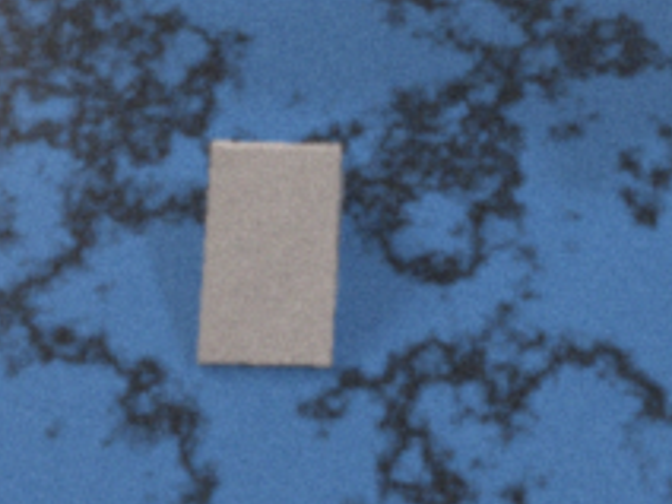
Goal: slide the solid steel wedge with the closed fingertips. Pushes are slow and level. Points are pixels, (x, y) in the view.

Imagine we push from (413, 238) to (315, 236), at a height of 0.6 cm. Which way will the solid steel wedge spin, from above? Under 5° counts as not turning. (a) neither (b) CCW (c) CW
a
